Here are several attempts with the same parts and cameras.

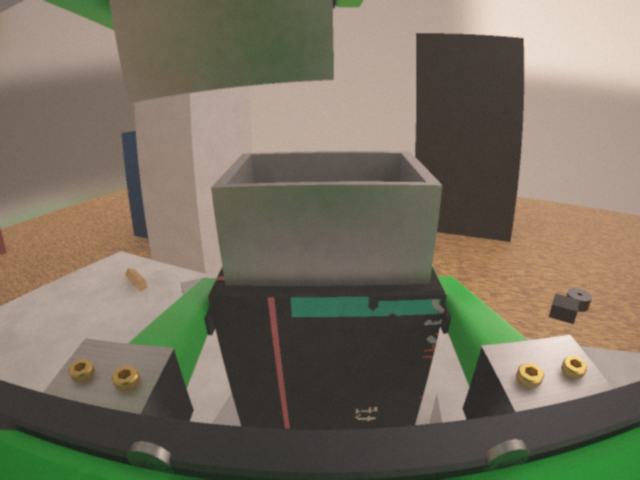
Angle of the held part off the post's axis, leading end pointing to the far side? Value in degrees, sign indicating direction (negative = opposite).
12
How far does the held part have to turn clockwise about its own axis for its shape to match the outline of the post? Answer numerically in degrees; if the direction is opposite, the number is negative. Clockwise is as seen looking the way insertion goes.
5
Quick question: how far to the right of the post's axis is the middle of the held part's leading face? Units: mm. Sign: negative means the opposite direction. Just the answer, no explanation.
-18.5
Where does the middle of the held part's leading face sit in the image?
[235, 73]

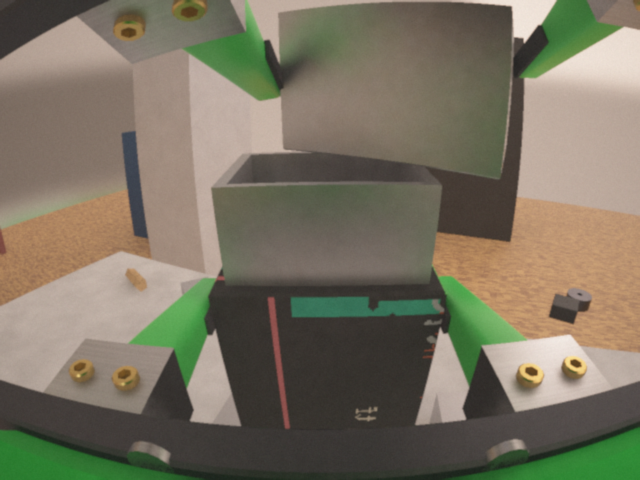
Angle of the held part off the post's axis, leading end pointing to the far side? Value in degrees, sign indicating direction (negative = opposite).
0
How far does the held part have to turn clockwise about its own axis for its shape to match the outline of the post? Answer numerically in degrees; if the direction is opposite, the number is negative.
-29
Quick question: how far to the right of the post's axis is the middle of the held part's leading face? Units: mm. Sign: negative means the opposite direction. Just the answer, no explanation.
16.1
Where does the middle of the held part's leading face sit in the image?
[404, 147]

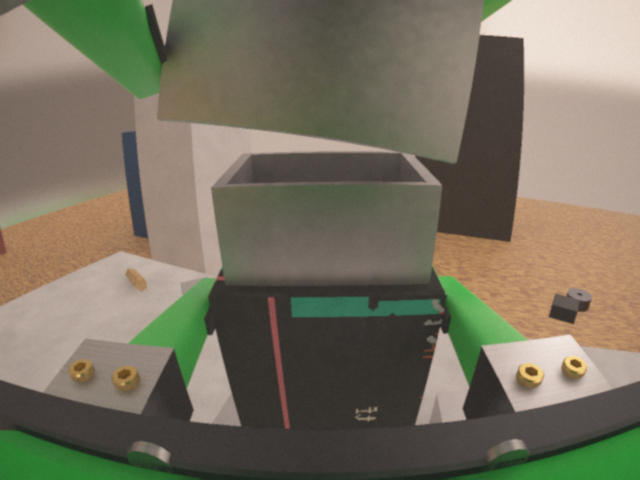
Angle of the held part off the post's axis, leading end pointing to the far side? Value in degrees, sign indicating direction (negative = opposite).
-6
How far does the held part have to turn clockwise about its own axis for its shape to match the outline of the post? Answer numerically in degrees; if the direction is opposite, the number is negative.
-1
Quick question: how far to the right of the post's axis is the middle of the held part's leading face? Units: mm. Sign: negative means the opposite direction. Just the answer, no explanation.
-3.0
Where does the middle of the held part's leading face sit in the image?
[309, 130]

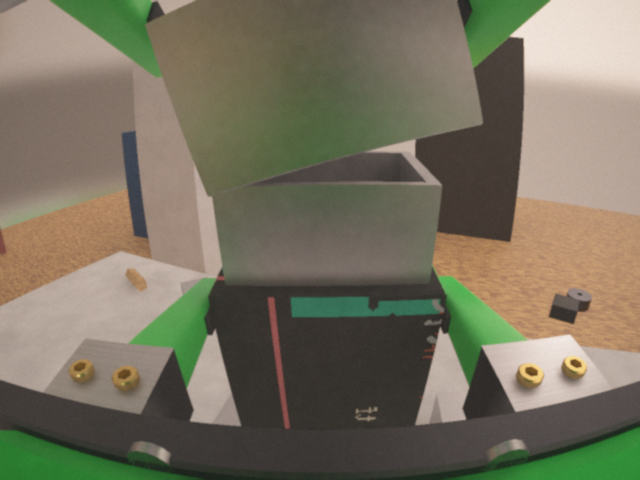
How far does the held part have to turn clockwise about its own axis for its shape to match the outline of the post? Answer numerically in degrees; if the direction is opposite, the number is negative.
0
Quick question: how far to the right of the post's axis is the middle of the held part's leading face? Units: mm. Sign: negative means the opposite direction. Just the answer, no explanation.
2.6
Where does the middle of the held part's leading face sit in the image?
[340, 139]

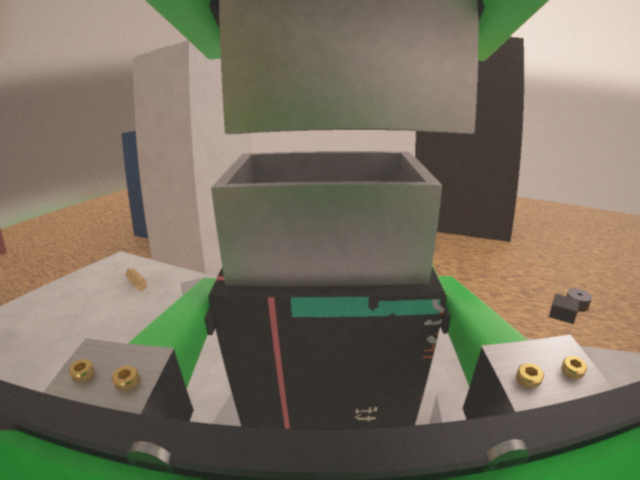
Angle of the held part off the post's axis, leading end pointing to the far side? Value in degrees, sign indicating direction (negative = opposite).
-2
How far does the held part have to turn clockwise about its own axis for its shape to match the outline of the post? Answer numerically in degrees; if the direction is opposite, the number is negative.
5
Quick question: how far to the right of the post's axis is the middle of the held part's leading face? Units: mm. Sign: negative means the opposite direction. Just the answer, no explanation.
3.6
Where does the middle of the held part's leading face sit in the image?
[344, 121]

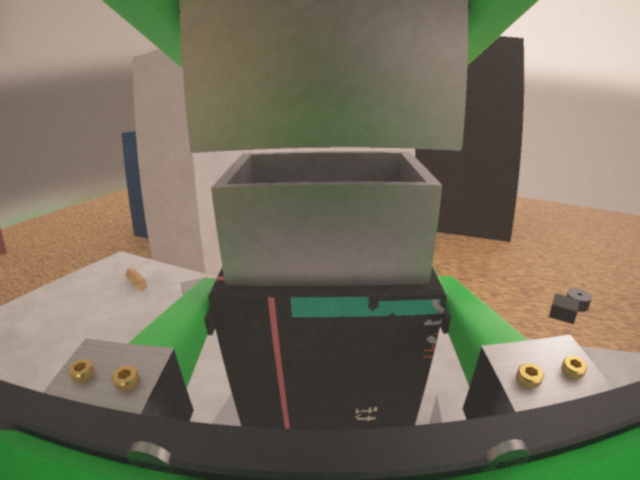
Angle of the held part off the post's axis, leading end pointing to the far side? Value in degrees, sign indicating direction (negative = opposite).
0
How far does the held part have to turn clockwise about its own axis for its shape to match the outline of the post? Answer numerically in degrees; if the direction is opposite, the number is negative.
0
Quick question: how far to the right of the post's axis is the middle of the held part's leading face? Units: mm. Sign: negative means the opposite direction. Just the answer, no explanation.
0.0
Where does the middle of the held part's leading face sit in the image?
[325, 132]

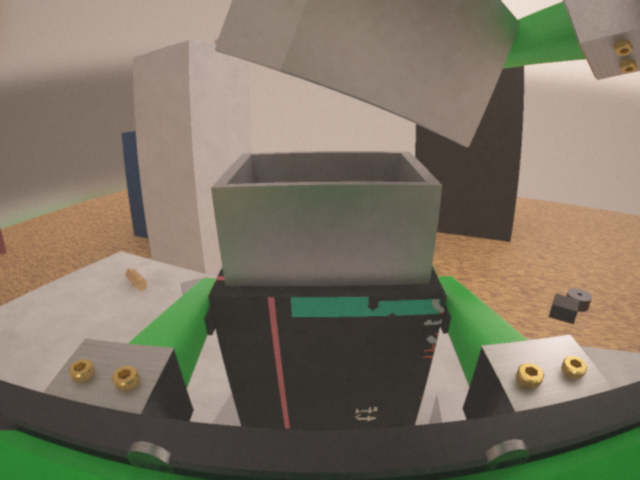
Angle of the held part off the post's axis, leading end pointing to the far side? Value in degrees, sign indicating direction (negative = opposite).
-2
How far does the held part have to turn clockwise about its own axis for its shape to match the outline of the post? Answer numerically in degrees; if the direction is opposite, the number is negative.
33
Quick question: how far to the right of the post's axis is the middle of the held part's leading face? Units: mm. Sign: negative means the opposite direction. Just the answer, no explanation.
3.7
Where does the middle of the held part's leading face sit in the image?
[345, 93]

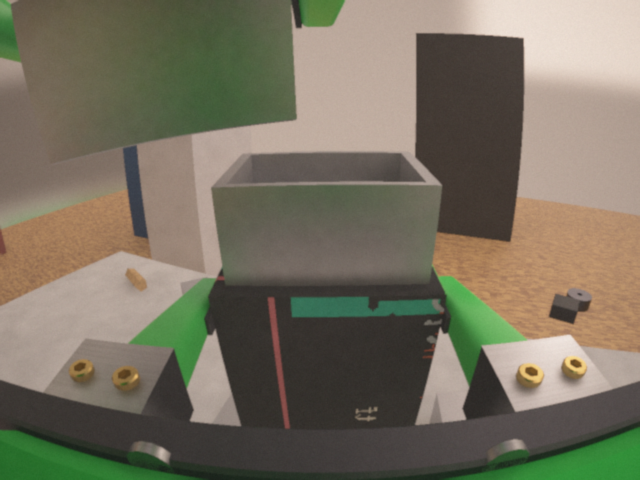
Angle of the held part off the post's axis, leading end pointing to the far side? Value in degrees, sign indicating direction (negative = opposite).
11
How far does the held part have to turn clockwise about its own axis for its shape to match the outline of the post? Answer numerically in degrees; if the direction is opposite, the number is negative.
13
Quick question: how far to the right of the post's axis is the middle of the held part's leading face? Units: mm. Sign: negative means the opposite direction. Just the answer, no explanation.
-28.6
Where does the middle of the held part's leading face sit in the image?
[176, 113]
